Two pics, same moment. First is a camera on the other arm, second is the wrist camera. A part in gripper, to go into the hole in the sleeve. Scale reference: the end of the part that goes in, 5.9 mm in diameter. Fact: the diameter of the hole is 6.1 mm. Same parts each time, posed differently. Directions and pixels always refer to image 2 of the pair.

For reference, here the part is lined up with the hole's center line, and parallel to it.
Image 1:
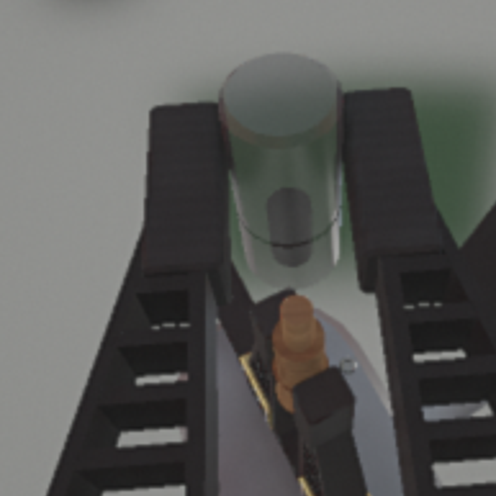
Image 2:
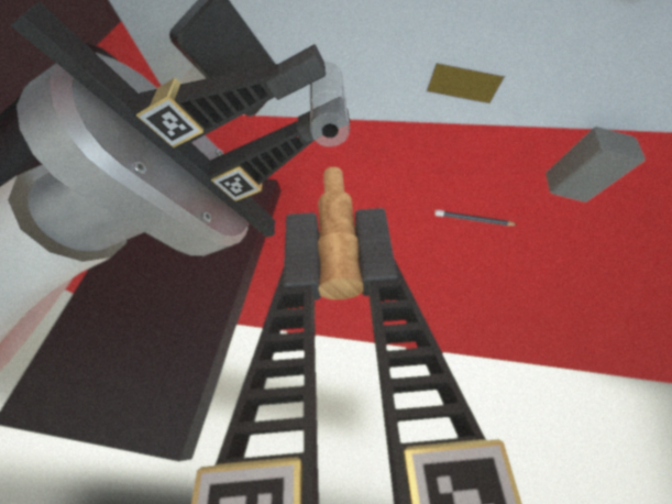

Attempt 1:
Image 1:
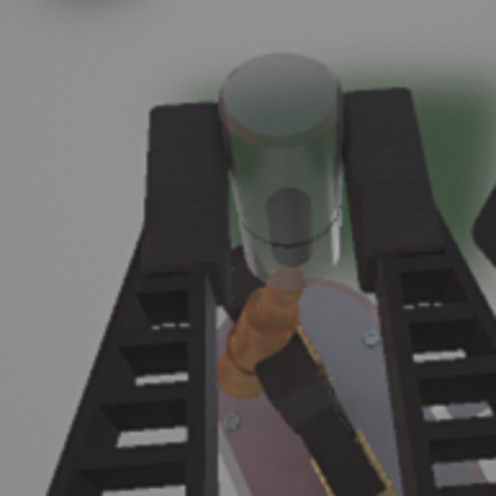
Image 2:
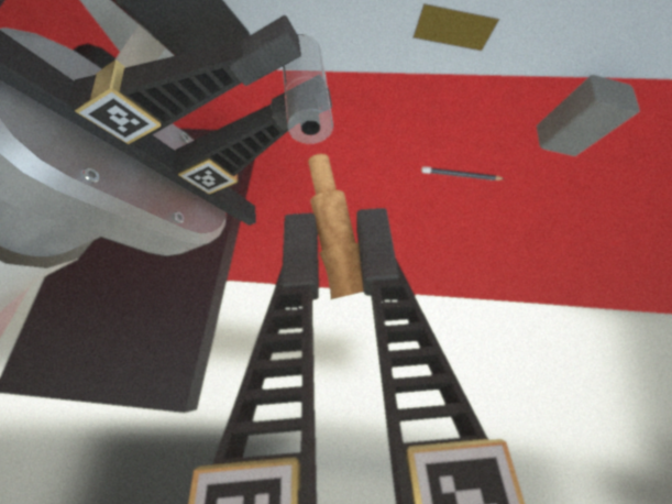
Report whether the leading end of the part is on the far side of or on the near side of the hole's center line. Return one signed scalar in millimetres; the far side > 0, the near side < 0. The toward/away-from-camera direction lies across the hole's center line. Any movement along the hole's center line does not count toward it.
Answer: +0.5
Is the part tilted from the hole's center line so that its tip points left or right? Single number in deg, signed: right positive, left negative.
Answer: -6
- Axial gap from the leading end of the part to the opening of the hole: 11.6 mm
